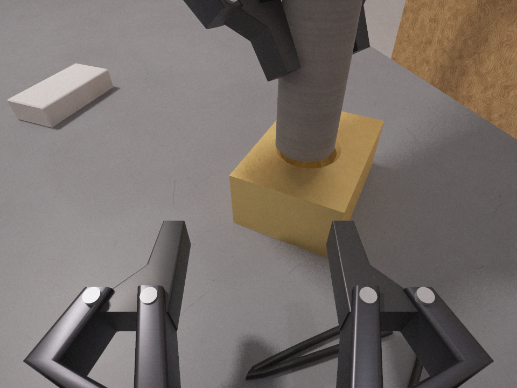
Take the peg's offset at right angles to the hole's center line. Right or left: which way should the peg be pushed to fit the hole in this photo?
It should be pushed to the right.
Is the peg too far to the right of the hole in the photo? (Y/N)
N
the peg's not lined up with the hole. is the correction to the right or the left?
to the right
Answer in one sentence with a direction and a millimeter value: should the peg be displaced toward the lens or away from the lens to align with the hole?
It should be displaced 8 mm away from the lens.
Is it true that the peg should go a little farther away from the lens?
Yes
